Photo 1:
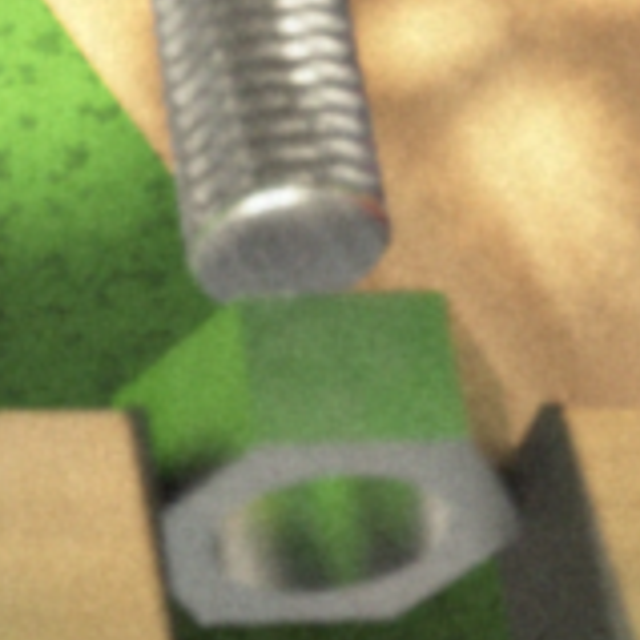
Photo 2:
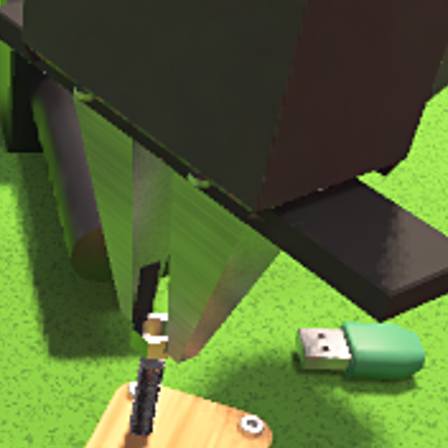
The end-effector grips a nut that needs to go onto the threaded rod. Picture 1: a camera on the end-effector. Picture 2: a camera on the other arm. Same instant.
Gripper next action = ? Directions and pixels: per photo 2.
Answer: It's lined up and straight, so push it straight on.
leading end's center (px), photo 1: (306, 383)
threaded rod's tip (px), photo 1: (290, 255)
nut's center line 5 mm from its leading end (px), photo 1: (327, 533)
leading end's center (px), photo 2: (154, 345)
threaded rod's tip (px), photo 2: (152, 360)
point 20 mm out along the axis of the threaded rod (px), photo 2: (165, 288)
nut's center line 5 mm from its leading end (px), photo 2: (157, 327)
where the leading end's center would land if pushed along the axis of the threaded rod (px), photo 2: (151, 360)
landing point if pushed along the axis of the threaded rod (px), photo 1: (285, 259)
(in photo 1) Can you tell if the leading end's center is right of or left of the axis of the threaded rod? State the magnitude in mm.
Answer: 0 mm
